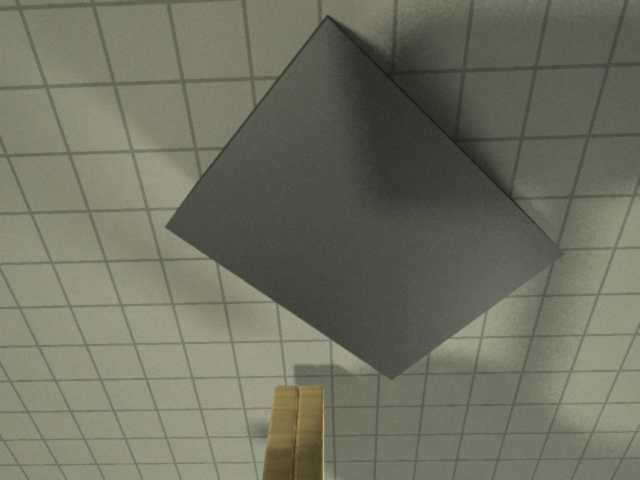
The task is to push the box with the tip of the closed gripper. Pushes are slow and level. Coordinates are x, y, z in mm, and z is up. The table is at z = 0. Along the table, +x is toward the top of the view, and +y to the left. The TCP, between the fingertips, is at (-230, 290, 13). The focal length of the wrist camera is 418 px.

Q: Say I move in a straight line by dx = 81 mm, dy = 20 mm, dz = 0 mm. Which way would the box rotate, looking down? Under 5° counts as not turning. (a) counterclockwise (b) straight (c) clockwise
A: c
